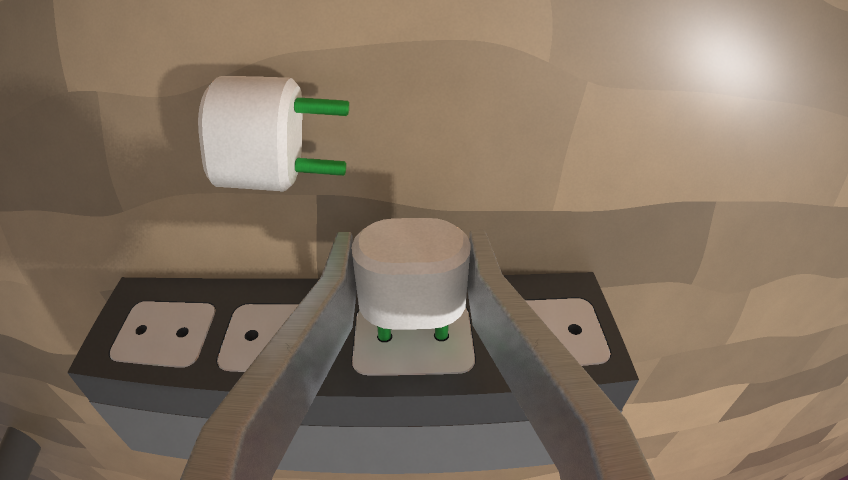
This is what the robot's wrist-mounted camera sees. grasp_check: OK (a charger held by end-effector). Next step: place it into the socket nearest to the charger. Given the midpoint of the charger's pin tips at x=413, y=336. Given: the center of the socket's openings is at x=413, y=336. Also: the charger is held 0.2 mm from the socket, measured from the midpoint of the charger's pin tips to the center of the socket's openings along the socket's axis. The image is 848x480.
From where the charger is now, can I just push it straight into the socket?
Yes. It's lined up and straight, so slide it straight in.
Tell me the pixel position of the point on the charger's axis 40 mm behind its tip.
x=410, y=241
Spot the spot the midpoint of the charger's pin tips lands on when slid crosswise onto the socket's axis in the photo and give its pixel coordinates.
x=413, y=336
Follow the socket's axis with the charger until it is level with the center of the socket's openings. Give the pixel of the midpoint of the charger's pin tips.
x=413, y=336
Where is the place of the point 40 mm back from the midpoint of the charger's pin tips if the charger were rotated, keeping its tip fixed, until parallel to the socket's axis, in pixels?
x=410, y=241
